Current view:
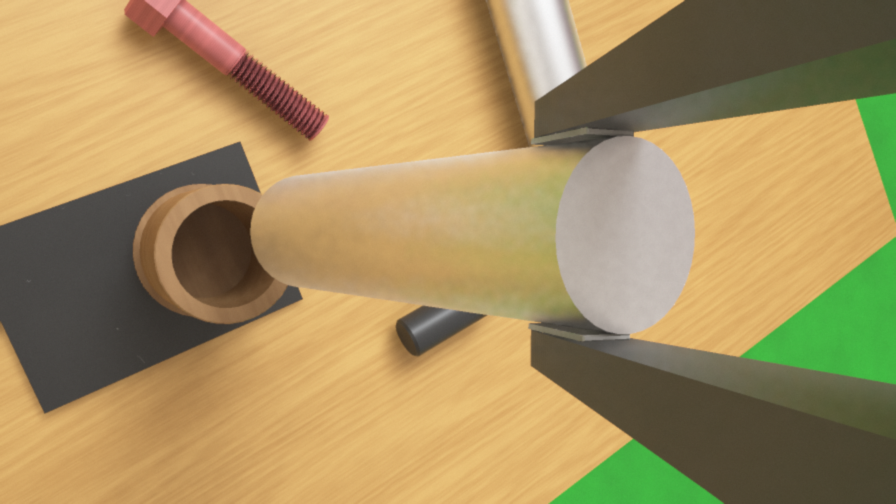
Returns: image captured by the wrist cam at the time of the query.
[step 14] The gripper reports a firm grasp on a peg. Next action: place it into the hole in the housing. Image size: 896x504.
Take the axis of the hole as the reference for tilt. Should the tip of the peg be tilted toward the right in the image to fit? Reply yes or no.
yes
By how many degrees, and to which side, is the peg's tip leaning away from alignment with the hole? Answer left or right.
9 degrees, left
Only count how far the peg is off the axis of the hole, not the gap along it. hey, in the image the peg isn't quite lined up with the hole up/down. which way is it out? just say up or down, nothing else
up
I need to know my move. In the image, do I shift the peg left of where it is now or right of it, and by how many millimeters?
Left of it, 15 mm
